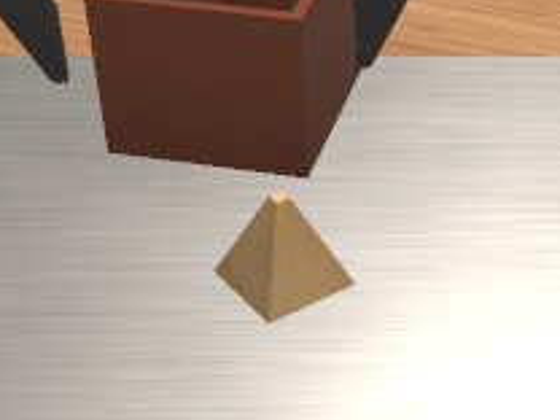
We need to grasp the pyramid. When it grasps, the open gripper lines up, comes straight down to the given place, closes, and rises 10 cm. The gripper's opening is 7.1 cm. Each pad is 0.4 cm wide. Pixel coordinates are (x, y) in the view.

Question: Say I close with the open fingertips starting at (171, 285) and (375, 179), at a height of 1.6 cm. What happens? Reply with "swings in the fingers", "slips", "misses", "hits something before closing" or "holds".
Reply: holds
